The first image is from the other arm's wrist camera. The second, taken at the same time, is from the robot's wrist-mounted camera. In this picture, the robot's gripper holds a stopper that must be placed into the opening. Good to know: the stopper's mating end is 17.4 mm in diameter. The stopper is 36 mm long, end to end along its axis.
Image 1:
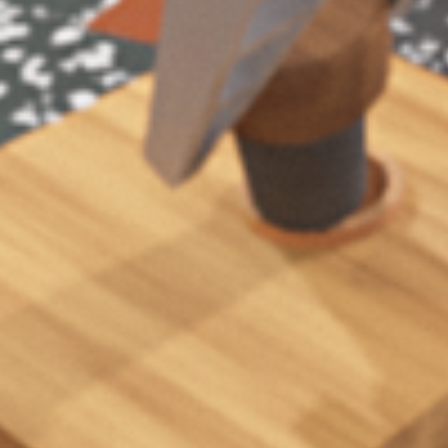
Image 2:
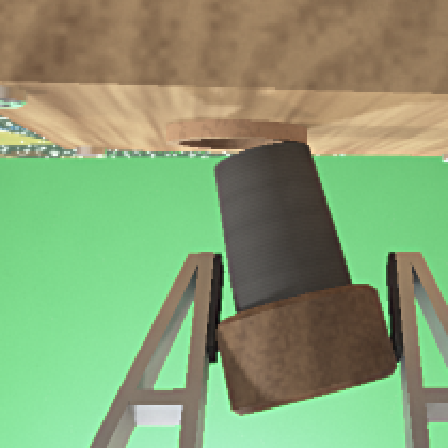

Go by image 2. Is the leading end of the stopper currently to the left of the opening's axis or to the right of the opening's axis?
right
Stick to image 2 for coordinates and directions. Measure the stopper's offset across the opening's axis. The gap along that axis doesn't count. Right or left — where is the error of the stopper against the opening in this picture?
Right
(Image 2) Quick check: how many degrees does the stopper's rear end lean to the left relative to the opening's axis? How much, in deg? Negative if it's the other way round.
-13
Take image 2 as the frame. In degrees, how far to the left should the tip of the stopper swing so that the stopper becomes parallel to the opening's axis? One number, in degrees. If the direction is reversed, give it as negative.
-13
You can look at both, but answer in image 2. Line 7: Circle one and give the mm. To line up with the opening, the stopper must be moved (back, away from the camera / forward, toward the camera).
Back, away from the camera, 1.6 mm
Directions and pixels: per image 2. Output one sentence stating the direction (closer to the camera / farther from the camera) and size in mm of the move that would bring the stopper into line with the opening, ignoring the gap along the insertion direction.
Move it 1.6 mm farther from the camera.
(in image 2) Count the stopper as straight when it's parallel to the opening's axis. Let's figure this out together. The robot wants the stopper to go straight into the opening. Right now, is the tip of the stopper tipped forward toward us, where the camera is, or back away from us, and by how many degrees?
Back away from us, 11 degrees.
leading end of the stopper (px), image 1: [308, 186]
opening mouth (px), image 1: [321, 183]
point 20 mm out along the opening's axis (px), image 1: [312, 53]
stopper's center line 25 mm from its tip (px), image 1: [290, 57]
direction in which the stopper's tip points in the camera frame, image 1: [-0.03, 0.71, 0.70]
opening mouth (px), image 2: [237, 144]
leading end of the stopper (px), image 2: [262, 159]
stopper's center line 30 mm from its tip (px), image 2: [307, 355]
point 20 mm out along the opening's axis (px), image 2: [234, 274]
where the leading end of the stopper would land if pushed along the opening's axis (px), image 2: [262, 143]
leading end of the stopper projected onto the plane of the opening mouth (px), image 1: [309, 201]
